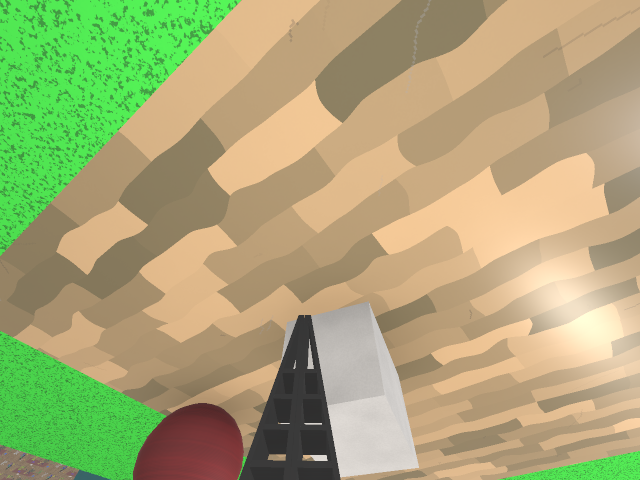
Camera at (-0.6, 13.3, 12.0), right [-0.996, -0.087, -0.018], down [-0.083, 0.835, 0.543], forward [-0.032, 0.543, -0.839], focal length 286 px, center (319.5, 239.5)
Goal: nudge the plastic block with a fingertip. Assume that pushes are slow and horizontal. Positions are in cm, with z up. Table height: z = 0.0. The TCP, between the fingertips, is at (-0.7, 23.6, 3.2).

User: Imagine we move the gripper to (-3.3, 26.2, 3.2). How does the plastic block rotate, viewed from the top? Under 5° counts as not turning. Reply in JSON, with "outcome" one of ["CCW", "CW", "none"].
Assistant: {"outcome": "CW"}
